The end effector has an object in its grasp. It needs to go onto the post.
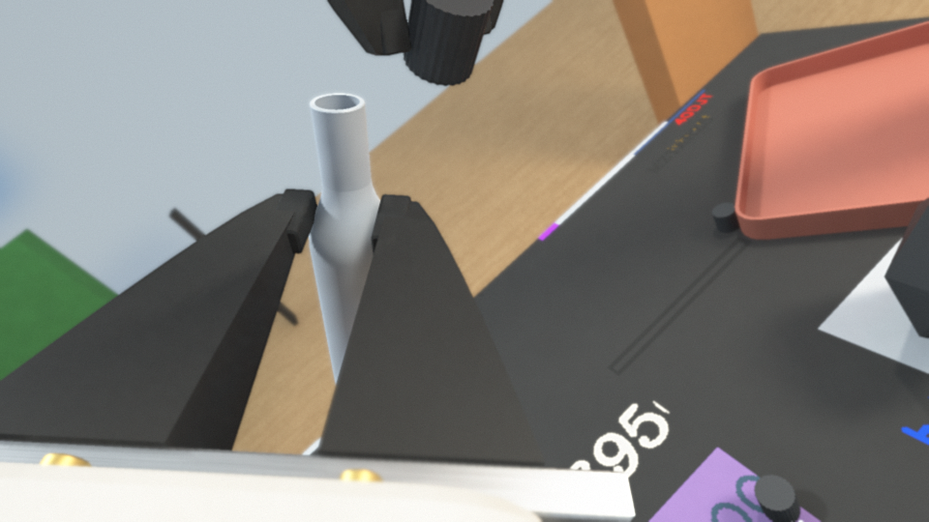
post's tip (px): (337, 101)
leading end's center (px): (438, 61)
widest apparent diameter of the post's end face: 55 px
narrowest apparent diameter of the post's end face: 19 px
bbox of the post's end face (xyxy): [309, 92, 364, 111]
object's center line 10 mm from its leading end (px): (447, 22)
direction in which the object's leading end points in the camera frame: [-0.24, 0.50, 0.83]
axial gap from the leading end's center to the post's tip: 3.6 mm
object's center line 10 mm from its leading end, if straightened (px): (438, 14)
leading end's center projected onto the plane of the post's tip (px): (438, 77)
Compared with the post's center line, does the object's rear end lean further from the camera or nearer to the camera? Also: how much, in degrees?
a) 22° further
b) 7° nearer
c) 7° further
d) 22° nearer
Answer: d
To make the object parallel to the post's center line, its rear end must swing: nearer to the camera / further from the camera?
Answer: further
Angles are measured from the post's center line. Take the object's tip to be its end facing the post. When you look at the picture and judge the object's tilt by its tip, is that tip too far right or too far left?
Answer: The tip is too far left.
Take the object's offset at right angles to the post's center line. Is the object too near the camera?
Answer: No
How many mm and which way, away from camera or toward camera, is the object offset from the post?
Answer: 16.7 mm away from the camera.
